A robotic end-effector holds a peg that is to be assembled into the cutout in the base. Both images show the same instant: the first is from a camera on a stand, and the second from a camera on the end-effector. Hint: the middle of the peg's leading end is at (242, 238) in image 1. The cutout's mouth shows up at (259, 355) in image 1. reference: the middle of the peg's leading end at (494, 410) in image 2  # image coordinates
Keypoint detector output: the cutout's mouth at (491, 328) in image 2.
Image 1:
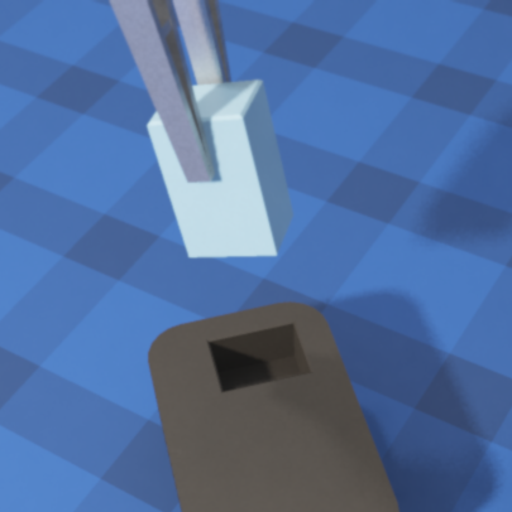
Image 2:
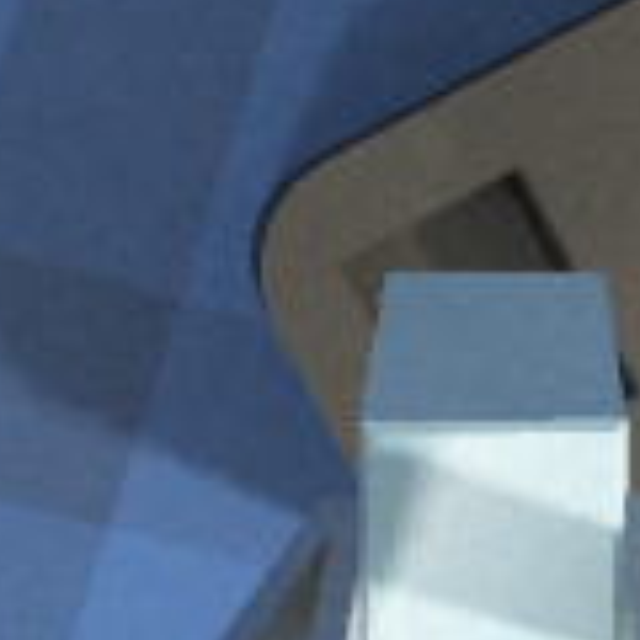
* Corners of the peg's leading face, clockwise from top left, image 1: (211, 221), (291, 218), (275, 255), (193, 257)
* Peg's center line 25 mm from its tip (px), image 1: (210, 122)
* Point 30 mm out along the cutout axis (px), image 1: (251, 256)
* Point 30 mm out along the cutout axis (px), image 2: (551, 363)
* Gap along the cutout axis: 30.8 mm
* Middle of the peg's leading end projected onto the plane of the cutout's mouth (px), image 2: (441, 366)
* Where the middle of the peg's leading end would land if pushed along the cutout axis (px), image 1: (251, 340)

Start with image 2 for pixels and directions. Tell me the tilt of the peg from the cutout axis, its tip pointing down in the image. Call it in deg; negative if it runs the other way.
-12

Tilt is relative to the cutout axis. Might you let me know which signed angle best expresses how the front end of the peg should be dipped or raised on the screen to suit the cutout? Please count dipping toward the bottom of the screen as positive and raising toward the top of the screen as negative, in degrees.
+12°

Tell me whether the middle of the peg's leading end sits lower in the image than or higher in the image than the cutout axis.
Lower

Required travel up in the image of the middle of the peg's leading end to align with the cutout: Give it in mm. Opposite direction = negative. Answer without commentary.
2.7

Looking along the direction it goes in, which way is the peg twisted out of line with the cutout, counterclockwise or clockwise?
It's twisted 28° clockwise out of line.

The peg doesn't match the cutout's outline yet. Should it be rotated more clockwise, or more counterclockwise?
It should be rotated more counterclockwise.

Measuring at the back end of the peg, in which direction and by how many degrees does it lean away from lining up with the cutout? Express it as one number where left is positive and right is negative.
+7°

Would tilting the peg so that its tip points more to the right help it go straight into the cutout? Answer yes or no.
no

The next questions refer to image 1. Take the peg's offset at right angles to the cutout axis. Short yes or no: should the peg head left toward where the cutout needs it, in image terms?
No

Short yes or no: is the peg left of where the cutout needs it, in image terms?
Yes
